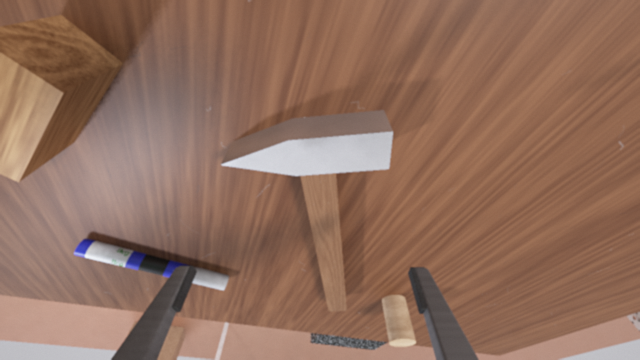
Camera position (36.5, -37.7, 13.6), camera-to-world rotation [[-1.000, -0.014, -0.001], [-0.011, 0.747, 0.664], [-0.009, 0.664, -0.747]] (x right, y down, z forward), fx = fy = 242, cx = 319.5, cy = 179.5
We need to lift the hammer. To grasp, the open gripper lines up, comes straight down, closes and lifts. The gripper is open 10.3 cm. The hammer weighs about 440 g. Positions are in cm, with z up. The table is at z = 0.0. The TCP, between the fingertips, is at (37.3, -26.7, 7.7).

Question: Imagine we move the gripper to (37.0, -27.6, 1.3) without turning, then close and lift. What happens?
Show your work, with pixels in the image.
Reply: Open fingertips: (233, 169) and (391, 169)
Their height above the table: 1.3 cm
Way in: clear.
The fingers overlap it by 0.6 cm from their tips.
Width at the pads: 2.3 cm
Once gripped, the pads press on it about 5° from head-on.
Weight: about 440 g
Center of mass: (322, 166), 0.2 cm horizontally from the middle of where it's gripped
The pads can hold that.
Answer: It's held firmly, and lifts cleanly.
